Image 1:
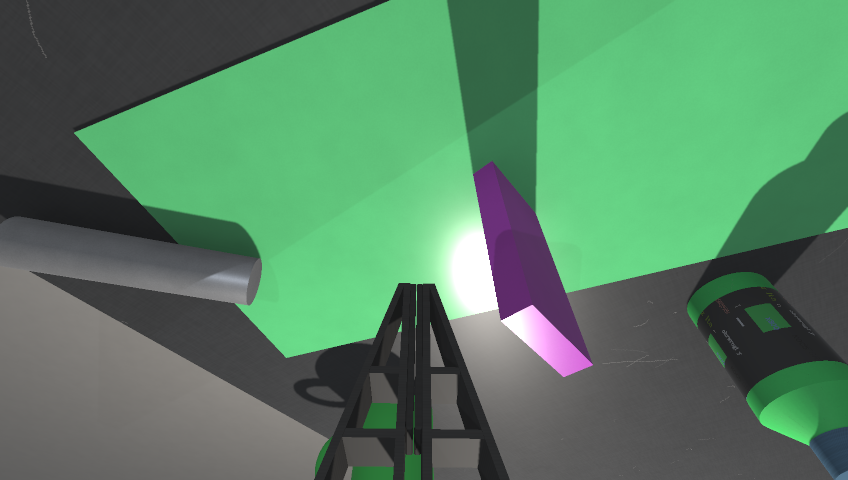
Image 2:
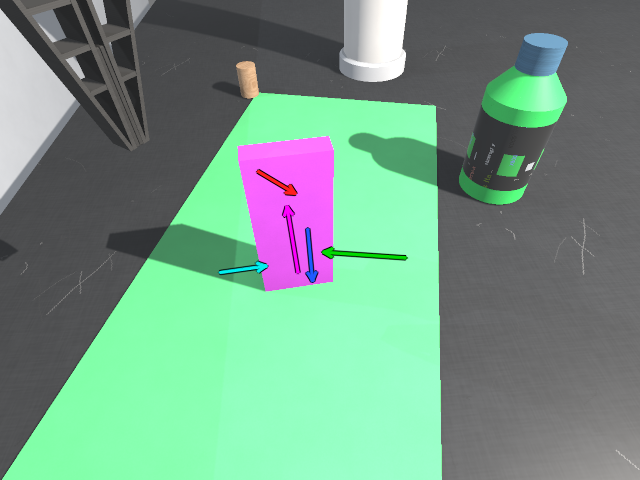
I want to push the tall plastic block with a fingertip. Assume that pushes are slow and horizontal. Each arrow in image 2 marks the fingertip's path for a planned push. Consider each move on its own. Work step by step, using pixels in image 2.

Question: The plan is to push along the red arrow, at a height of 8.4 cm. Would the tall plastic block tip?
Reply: Center of mass: (292, 224)
Path: (258, 171) to (294, 193)
The push is 8.4 cm up, and the edge of the base is 0.8 cm past the center of mass.
Tipping takes table friction over about 0.1, and most tables have more.
Answer: Yes.

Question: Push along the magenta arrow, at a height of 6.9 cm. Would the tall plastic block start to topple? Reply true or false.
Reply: Center of mass: (292, 224)
Path: (297, 272) to (287, 206)
The push is 6.9 cm up, and the edge of the base is 0.7 cm past the center of mass.
Tipping takes table friction over about 0.1, and most tables have more.
Answer: true
